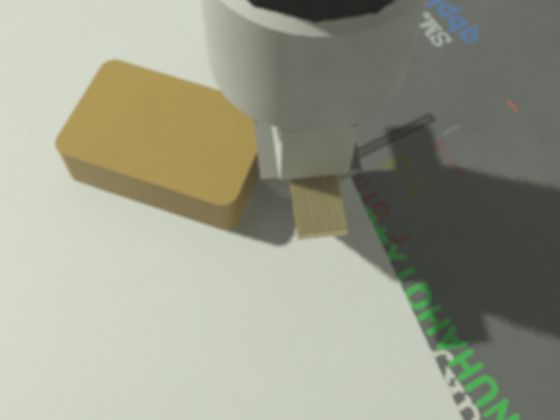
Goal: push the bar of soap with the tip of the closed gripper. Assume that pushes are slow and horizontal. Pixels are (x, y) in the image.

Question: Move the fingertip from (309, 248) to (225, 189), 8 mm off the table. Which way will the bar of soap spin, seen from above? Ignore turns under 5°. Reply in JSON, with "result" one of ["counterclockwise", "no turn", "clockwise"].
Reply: {"result": "no turn"}
